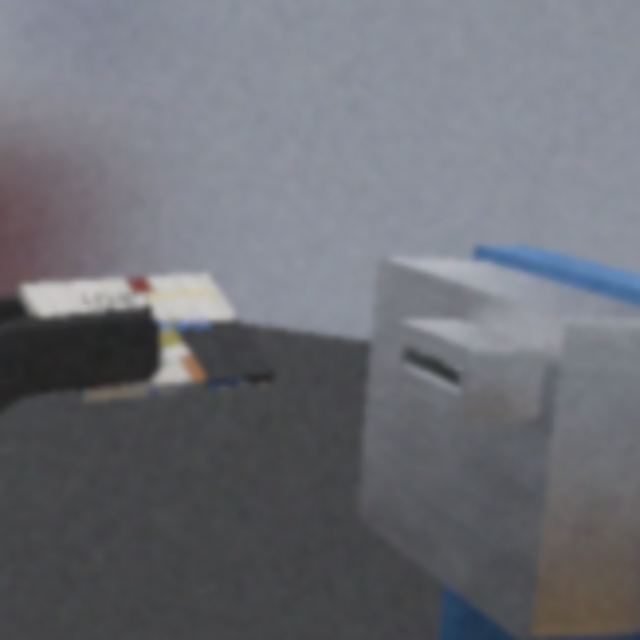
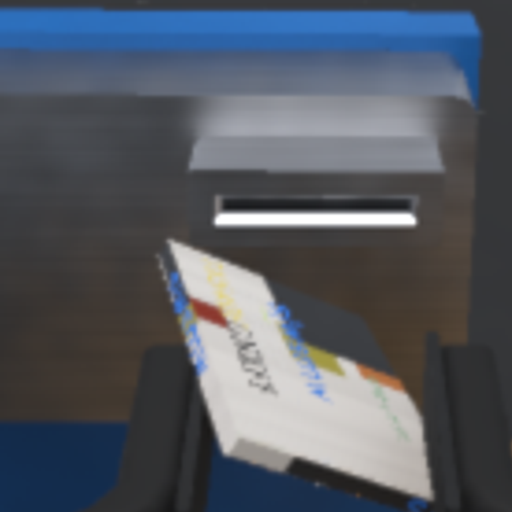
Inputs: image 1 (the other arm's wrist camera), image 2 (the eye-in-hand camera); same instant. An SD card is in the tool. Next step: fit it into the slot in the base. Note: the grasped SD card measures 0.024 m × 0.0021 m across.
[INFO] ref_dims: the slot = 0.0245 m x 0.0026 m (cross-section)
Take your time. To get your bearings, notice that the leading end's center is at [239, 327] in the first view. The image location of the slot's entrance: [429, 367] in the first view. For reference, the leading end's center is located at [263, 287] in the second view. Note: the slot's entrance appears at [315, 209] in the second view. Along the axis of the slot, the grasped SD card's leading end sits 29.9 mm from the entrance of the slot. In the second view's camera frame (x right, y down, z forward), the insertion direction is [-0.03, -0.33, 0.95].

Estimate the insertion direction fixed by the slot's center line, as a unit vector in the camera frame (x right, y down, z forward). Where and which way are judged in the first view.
[0.95, -0.02, 0.30]

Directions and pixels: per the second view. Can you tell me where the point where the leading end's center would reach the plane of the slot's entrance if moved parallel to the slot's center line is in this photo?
[274, 174]

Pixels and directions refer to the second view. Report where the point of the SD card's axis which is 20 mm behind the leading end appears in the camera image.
[316, 399]

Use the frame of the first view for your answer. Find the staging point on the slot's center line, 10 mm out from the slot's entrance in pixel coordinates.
[369, 365]

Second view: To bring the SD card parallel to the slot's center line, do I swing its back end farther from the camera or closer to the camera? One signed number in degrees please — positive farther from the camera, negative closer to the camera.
-2

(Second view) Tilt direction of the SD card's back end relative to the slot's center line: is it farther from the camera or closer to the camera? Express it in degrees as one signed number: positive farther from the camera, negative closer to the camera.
2

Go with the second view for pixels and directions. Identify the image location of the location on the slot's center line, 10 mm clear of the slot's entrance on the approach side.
[315, 243]

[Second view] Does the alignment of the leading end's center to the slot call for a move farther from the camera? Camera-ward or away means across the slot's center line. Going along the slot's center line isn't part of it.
Yes

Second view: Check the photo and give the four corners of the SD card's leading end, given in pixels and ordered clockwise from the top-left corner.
[168, 238], [361, 315], [351, 331], [157, 255]

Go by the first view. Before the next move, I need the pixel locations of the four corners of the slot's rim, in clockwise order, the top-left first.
[403, 347], [458, 371], [457, 388], [402, 362]

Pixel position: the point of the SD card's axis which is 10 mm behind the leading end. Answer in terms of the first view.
[183, 331]

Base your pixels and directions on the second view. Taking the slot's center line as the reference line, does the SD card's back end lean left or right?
Right

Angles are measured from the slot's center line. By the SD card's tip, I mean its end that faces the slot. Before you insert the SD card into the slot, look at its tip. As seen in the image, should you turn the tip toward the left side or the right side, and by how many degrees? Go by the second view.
The right side, 16 degrees

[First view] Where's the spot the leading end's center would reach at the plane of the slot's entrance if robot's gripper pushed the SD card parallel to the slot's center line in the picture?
[420, 331]

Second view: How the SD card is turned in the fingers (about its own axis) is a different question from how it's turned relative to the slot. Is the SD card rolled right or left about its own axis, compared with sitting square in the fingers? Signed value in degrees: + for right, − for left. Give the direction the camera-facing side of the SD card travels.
32

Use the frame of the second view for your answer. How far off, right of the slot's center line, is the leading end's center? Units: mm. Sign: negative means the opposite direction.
-5.5

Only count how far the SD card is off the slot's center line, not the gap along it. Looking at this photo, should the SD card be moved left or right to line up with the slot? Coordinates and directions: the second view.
It should be moved right.

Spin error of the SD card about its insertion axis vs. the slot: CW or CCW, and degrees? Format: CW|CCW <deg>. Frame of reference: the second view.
CW 31

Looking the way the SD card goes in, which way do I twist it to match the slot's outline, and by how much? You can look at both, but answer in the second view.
Counterclockwise, 31°
